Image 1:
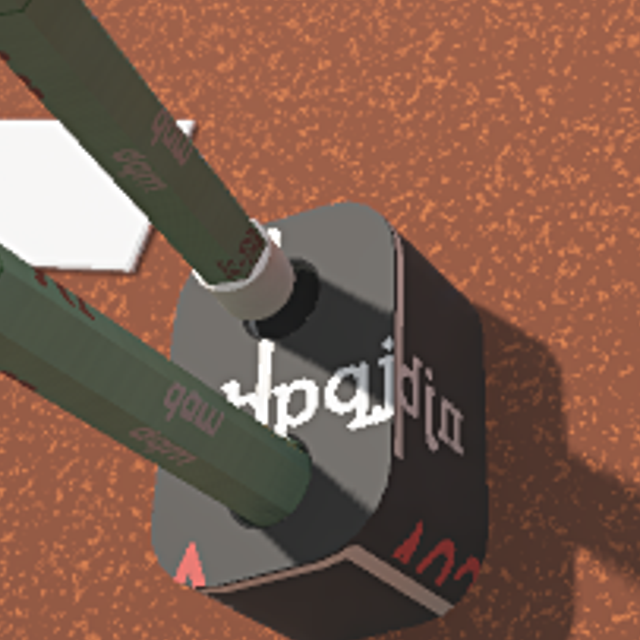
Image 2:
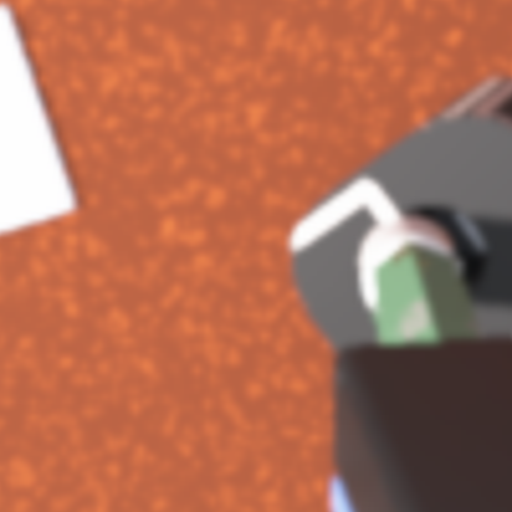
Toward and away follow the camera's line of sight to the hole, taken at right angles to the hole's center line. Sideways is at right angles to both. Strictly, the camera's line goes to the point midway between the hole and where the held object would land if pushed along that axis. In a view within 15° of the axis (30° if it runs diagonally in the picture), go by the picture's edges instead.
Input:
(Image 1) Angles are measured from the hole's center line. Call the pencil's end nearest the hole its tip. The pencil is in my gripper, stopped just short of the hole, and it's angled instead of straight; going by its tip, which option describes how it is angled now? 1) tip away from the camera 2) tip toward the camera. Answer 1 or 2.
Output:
1
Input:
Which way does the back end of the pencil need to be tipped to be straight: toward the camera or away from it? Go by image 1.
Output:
The back end needs to be tipped away from the camera.
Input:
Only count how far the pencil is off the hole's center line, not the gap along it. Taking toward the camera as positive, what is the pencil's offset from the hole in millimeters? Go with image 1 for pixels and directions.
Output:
-3 mm
